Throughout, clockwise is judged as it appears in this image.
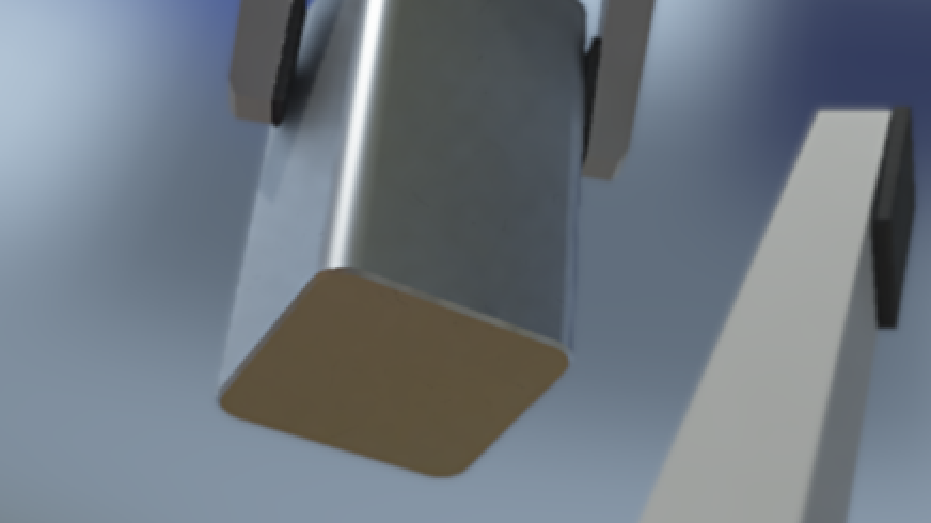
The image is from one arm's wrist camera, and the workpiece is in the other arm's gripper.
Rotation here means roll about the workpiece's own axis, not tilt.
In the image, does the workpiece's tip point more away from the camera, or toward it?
Toward

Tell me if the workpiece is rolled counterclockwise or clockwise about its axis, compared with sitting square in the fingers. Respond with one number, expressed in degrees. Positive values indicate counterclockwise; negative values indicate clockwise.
-21

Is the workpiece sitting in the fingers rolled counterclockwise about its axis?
No
